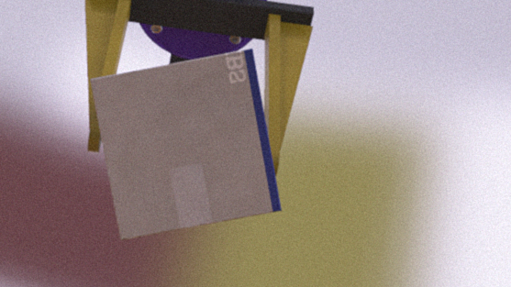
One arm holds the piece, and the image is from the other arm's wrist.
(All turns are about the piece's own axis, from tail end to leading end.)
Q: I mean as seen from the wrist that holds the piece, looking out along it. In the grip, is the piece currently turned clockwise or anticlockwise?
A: Clockwise
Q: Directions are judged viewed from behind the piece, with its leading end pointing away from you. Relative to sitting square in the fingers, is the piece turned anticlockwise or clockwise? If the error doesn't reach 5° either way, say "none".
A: Clockwise
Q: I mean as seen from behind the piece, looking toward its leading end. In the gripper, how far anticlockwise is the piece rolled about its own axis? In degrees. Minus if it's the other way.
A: -18
